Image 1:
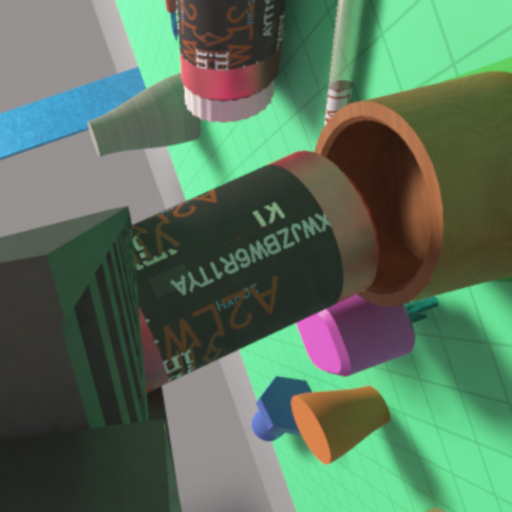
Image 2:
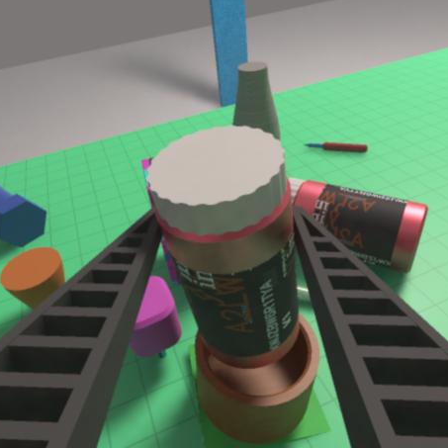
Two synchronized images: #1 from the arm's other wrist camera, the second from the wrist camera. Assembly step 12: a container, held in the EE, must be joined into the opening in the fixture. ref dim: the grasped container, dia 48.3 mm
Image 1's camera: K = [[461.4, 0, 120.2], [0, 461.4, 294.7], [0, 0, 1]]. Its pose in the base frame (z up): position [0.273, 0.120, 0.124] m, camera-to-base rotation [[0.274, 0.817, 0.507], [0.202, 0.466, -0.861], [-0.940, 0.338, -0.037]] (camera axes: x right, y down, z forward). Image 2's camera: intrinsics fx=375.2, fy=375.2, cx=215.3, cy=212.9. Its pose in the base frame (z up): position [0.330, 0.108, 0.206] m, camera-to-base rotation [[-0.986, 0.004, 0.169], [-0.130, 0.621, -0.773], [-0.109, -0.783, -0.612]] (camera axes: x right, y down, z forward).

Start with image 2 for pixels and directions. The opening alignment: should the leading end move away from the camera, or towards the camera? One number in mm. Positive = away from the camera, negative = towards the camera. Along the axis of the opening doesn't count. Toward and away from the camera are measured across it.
-5

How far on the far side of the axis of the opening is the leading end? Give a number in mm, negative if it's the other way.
+5

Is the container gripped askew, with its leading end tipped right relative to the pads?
yes

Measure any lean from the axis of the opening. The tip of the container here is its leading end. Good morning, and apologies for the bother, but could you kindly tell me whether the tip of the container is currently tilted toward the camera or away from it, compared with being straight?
Away

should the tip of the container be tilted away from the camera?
no

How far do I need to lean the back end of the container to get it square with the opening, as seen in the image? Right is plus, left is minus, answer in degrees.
9°

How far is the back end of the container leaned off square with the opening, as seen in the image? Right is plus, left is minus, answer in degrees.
-9°

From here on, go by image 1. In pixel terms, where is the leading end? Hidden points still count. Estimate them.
(327, 221)

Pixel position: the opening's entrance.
(363, 208)

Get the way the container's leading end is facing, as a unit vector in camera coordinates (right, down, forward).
[0.91, -0.41, 0.05]

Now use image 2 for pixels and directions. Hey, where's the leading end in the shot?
(249, 323)

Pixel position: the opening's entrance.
(256, 343)

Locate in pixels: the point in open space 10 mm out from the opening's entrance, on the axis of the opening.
(257, 331)

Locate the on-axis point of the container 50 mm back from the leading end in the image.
(234, 254)

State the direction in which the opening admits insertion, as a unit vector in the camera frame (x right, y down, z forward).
[0.01, 0.80, 0.60]

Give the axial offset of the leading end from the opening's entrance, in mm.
8 mm

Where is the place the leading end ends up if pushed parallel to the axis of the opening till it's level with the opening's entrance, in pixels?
(248, 333)

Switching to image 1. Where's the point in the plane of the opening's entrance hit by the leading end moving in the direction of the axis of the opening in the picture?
(351, 215)
